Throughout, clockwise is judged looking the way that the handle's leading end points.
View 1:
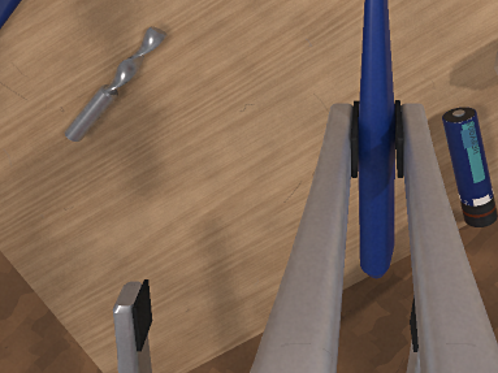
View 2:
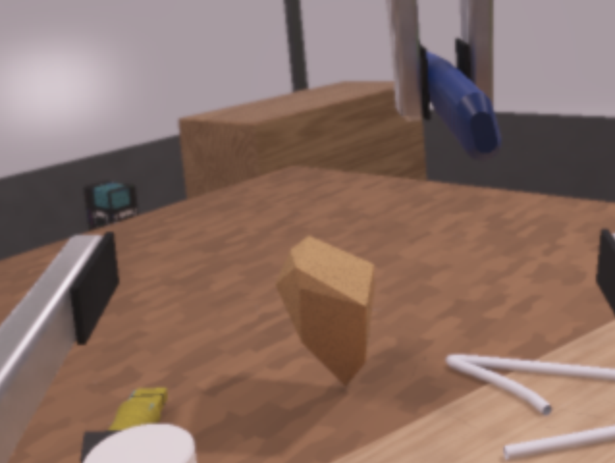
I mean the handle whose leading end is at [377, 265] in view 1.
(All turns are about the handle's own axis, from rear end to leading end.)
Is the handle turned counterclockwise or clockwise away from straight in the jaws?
clockwise
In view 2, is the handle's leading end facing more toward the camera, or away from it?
toward
